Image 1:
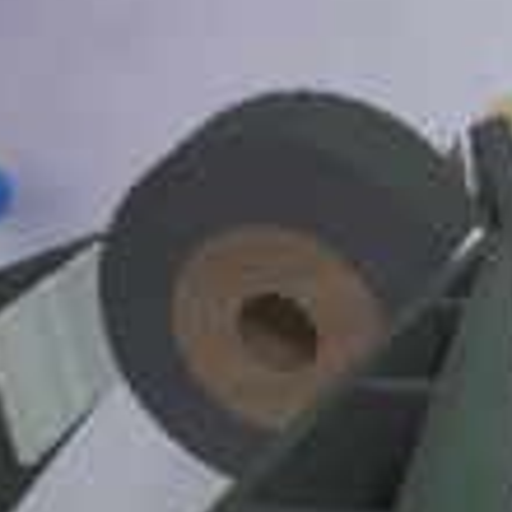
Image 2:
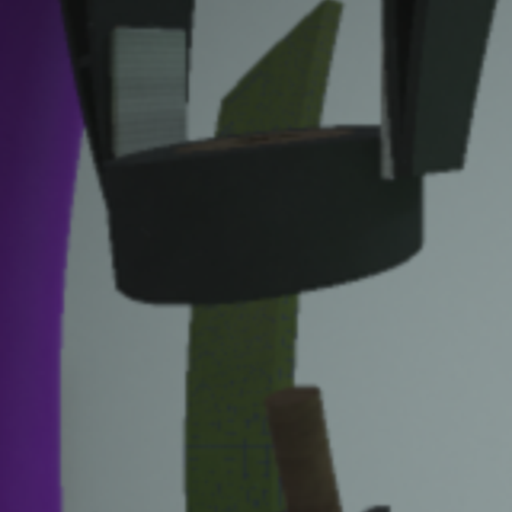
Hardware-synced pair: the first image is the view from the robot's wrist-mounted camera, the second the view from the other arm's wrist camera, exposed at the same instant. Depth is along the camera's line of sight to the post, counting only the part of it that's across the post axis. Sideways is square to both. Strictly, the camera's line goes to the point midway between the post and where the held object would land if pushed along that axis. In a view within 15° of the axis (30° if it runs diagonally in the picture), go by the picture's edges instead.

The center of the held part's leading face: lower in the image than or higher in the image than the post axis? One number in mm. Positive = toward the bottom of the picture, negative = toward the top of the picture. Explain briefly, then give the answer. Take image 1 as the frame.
Leading end at (320, 266), post at (401, 242)
Gap along the axis ≈ 19.4 mm
Pushed straight on, it lands at (371, 215)
Its miss has a component of 28.1 px toward the top of the picture
Scale that way ≈ 6.69 px/mm
Offset = 28.1 / 6.69 = 4.2 mm
Answer: -4.2
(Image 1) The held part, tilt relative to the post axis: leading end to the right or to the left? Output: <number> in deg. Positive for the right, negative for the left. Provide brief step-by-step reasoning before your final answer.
Leading end at (320, 266)
10 mm back along its center line: (296, 303)
If it were straight, that would be at (289, 298)
The difference has a component of 6.4 px to the right
At about 7.34 px/mm, that's 6.4 / 7.34 = 0.9 mm
Its rear end leans asin(0.9 / 10) = 5° that way, so its leading end points to the left
Answer: -5
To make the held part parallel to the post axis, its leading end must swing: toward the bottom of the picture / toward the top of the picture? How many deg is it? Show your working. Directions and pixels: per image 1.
Leading end at (320, 266)
10 mm back along its center line: (296, 303)
If it were straight, that would be at (289, 298)
The difference has a component of 4.6 px toward the bottom of the picture
At about 7.93 px/mm, that's 4.6 / 7.93 = 0.6 mm
Its rear end leans asin(0.6 / 10) = 3° that way, so its leading end points toward the top of the picture
Answer: 3° down
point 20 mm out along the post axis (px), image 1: (352, 299)
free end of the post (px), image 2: (292, 395)
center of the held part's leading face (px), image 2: (268, 258)
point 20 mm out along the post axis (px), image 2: (273, 258)
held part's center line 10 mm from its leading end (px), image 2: (265, 191)
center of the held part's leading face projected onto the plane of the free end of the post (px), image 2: (286, 385)
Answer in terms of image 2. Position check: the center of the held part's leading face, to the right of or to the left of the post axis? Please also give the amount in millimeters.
0.7 mm left
